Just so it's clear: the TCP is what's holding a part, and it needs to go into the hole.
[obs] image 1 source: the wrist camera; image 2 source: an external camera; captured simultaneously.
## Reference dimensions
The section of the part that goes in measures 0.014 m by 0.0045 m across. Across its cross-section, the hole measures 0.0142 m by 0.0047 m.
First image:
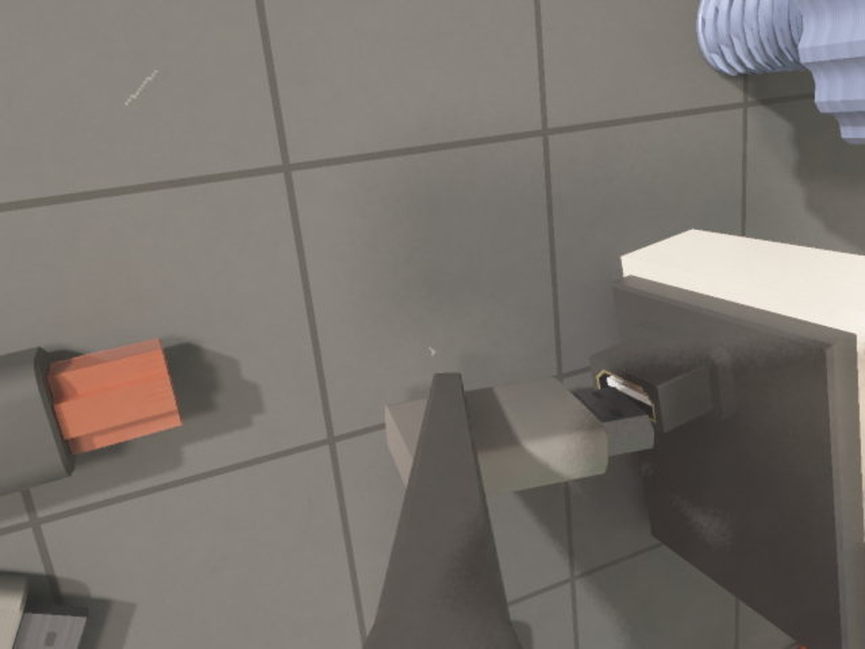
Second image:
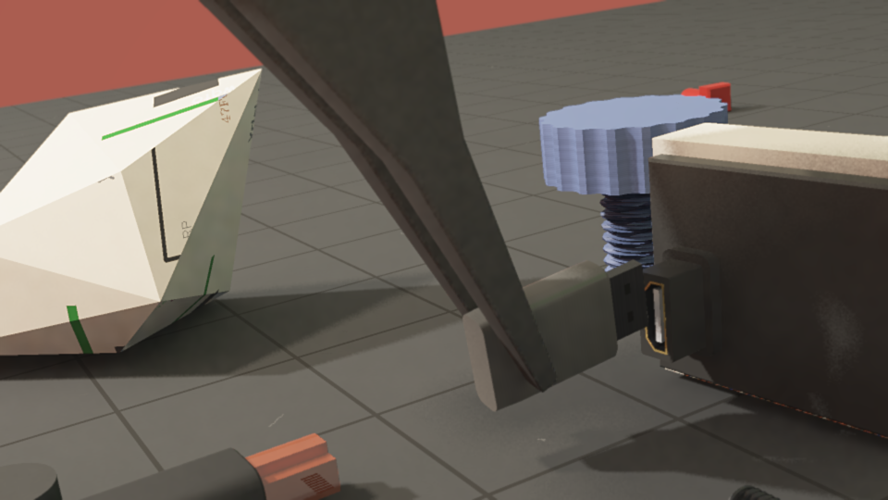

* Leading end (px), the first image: [631, 412]
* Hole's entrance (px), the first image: [624, 393]
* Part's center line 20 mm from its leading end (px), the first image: [511, 433]
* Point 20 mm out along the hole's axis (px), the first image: [521, 439]
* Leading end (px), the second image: [639, 291]
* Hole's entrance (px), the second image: [654, 317]
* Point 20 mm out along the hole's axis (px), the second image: [584, 347]
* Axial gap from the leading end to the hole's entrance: 3.7 mm
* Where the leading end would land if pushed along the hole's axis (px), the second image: [651, 286]
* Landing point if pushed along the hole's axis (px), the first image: [649, 403]
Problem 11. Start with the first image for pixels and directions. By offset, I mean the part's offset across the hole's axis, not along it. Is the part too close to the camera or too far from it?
Too close
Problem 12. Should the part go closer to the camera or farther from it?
Farther
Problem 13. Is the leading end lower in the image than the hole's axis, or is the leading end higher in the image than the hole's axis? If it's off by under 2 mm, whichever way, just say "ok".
Lower
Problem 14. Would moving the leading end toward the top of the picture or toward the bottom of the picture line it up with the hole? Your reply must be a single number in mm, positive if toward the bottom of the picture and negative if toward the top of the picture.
-3.2
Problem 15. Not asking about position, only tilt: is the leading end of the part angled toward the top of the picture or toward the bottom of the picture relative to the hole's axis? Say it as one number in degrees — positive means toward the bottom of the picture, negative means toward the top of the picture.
13
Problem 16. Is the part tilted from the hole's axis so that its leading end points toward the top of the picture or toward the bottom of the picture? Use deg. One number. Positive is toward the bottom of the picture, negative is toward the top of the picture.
13
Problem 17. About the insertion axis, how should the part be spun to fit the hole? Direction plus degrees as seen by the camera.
CCW 6°
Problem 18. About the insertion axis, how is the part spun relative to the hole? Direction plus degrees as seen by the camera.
CW 6°
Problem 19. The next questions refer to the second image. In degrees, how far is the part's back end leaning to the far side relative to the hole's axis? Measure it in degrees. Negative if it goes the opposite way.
13
